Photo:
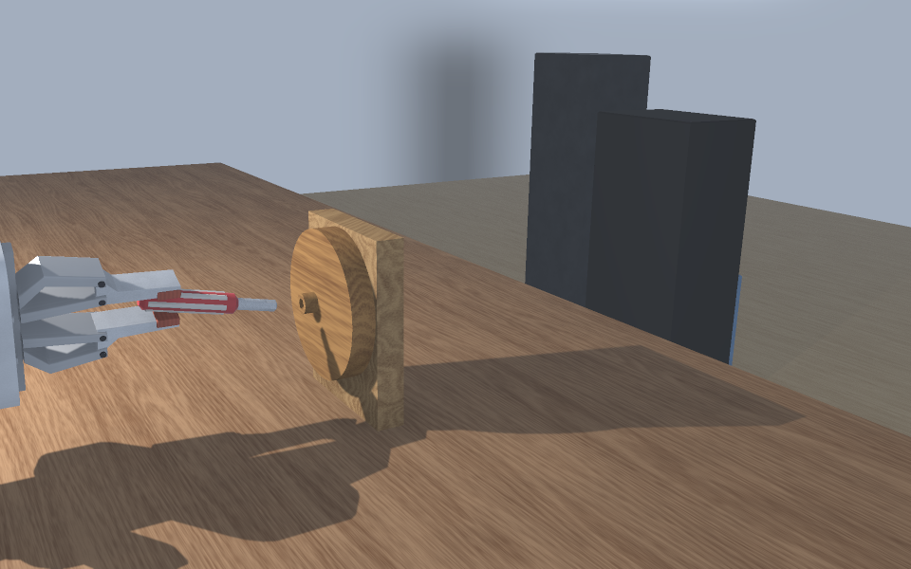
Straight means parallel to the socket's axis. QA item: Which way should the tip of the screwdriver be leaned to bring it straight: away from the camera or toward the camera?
The tip should be leaned 3° toward the camera.
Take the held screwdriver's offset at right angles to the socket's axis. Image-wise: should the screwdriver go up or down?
Down
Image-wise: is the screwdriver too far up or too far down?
Too far up
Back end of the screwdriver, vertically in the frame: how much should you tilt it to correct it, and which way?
11°, down
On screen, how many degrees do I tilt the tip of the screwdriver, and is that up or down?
11°, up
